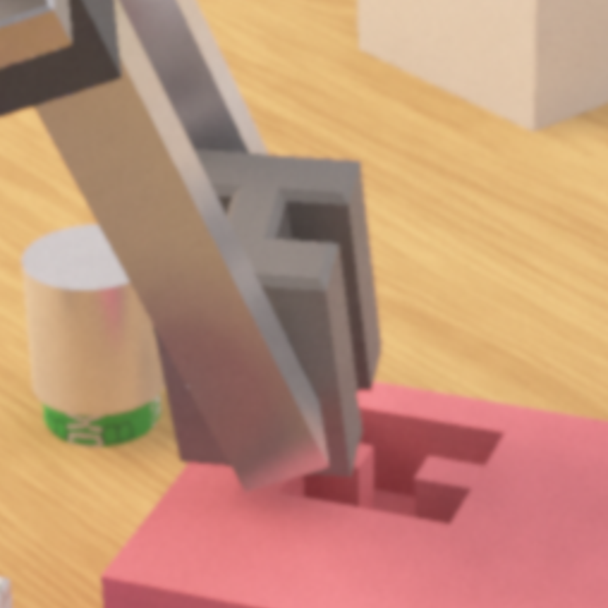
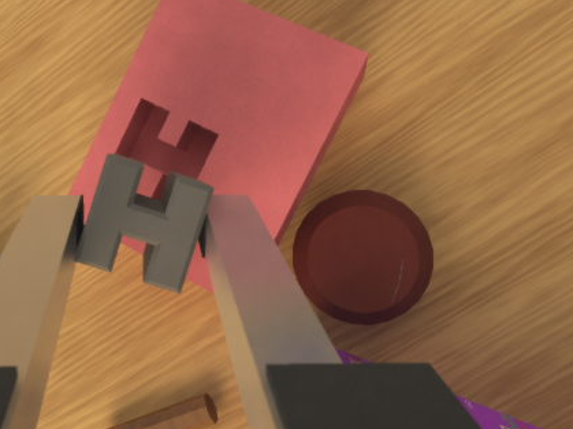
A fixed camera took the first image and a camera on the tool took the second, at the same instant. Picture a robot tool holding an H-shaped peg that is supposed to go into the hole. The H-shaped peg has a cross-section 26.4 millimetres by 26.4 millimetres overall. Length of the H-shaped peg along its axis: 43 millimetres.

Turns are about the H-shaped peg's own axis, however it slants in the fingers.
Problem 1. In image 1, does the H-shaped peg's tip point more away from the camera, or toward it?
away

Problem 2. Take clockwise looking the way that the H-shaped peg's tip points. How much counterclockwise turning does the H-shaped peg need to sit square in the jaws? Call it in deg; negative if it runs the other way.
18

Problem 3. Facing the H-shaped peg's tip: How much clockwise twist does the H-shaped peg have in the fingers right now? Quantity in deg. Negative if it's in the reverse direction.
-18

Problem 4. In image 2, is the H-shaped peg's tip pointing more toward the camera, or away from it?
away
